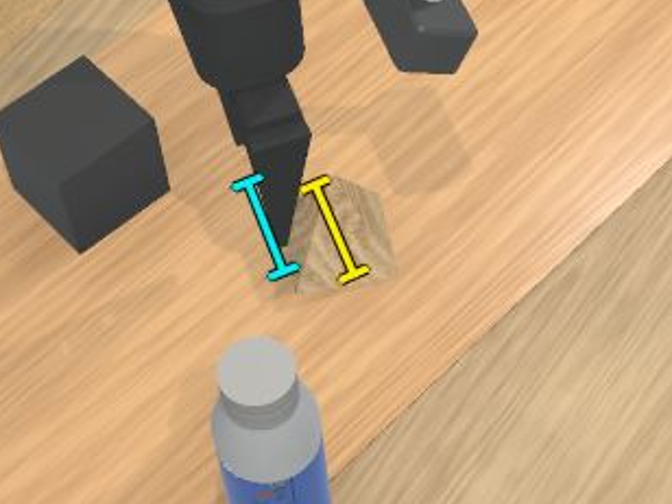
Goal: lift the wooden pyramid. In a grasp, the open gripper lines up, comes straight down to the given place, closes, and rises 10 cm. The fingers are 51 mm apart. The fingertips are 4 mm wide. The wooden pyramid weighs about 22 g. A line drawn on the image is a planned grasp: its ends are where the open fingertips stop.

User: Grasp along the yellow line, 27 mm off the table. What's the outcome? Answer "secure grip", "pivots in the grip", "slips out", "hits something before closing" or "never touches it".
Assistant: secure grip
